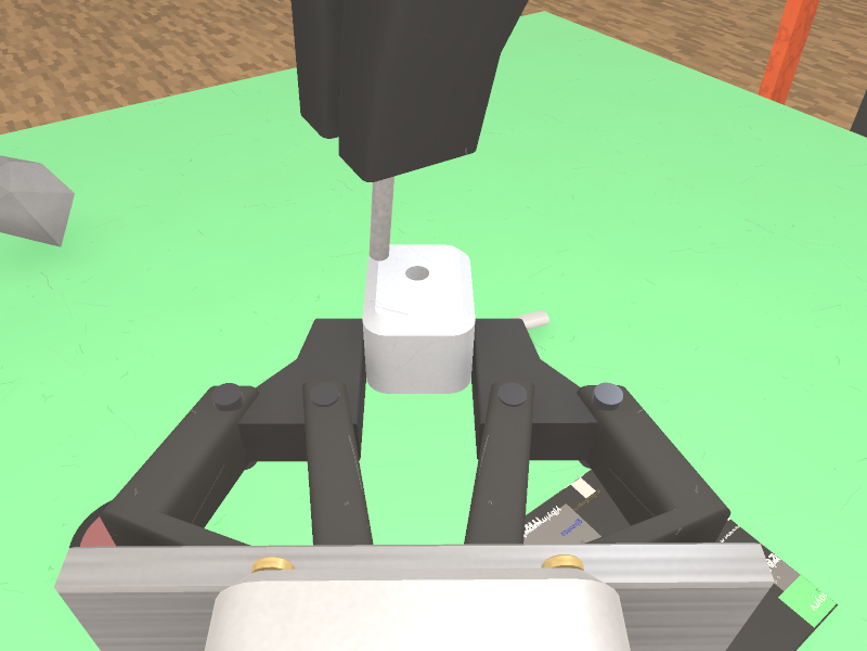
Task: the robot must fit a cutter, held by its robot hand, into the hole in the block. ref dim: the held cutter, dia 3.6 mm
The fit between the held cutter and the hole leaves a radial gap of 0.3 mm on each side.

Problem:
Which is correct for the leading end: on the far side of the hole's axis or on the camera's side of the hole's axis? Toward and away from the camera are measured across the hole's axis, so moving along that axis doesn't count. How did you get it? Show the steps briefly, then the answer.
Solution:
Leading end at (378, 255), hole at (417, 273)
Gap along the axis ≈ 0.3 mm
Pushed straight in, it lands at (379, 257)
Its miss has a component of 16.6 px away from the camera
Scale that way ≈ 3.34 px/mm
Offset = 16.6 / 3.34 = 5.0 mm
So: far side

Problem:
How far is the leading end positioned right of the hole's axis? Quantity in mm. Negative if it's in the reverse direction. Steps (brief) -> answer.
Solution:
Leading end at (378, 255), hole at (417, 273)
Gap along the axis ≈ 0.3 mm
Pushed straight in, it lands at (379, 257)
Its miss has a component of 37.9 px left
Scale that way ≈ 5.59 px/mm
Offset = 37.9 / 5.59 = 6.8 mm
So: -6.8

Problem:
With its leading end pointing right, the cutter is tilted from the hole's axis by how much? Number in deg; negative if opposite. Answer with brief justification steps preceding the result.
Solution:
Leading end at (378, 255)
10 mm back along its center line: (381, 211)
If it were straight, that would be at (376, 208)
The difference has a component of 4.7 px right
At about 5.84 px/mm, that's 4.7 / 5.84 = 0.8 mm
Its back end leans asin(0.8 / 10) = 5° that way, so its leading end points left
So: -5

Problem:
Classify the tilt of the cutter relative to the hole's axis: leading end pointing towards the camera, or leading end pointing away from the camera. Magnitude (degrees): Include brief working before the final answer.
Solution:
Leading end at (378, 255)
10 mm back along its center line: (381, 211)
If it were straight, that would be at (376, 208)
The difference has a component of 2.8 px towards the camera
At about 3.14 px/mm, that's 2.8 / 3.14 = 0.9 mm
Its back end leans asin(0.9 / 10) = 5° that way, so its leading end points away from the camera
So: 5° away
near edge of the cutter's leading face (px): (378, 262)
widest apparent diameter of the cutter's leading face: 20 px
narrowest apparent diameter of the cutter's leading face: 13 px
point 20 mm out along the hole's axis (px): (417, 172)
